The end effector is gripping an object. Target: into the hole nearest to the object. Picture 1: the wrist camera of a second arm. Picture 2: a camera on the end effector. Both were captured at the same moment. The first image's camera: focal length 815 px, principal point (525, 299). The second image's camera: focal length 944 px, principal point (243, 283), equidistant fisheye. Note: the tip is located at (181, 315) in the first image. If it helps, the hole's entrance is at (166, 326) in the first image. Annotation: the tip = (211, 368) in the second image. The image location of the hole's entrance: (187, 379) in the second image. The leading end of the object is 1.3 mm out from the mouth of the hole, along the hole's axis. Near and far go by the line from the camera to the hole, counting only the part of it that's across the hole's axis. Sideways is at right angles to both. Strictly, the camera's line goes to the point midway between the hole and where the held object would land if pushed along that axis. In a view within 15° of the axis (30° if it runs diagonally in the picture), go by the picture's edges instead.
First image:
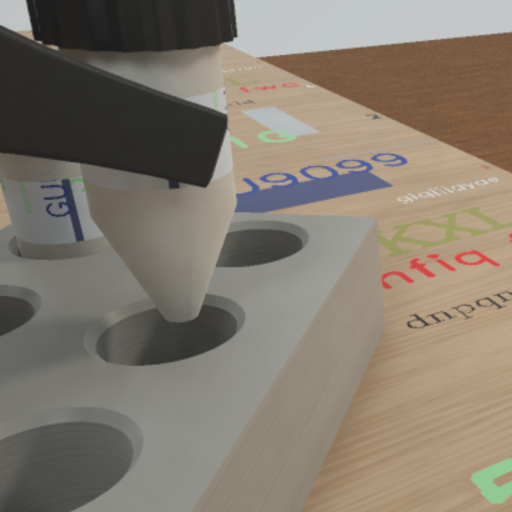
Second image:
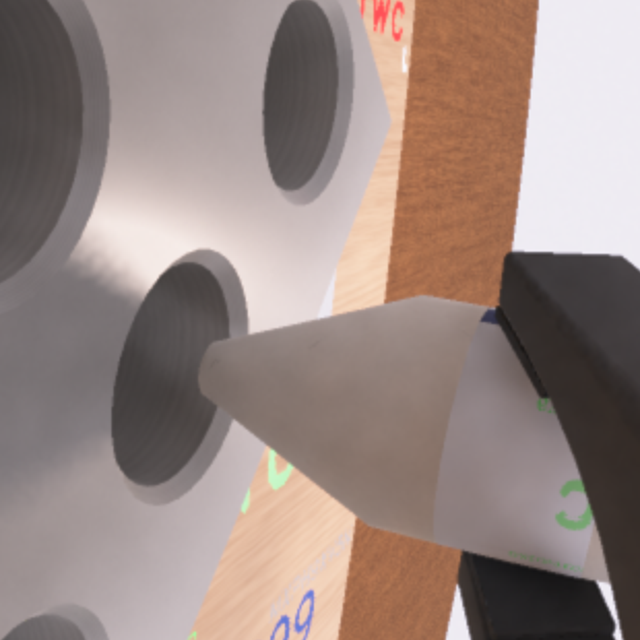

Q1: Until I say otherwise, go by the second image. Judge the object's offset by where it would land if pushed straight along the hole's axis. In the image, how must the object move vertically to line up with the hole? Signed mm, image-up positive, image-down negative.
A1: -2 mm

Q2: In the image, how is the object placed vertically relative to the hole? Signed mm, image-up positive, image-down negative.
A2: +2 mm

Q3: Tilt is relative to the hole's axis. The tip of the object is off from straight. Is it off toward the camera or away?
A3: toward

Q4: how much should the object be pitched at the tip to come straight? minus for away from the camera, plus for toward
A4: -2°

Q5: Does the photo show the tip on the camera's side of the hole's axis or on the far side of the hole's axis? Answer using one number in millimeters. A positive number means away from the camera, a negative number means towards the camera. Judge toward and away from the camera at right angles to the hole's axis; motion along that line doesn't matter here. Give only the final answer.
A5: 3

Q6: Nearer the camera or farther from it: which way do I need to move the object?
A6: Nearer the camera.

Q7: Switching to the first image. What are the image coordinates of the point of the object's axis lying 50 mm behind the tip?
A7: (147, 85)

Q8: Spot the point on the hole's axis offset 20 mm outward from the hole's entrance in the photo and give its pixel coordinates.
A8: (148, 241)

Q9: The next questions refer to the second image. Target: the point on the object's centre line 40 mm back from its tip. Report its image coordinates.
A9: (523, 438)

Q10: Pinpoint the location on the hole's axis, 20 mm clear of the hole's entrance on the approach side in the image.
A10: (335, 414)

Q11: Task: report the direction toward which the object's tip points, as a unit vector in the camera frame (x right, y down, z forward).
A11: [-0.90, -0.17, 0.40]

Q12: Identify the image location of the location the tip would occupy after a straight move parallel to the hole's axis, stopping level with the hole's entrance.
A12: (202, 366)

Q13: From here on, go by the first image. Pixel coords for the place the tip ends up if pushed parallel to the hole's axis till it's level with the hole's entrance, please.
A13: (182, 320)

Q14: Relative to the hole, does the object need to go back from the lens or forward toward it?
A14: Forward toward the lens, 2 mm.

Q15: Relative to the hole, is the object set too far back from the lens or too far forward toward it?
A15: Too far back from the lens, 2 mm.
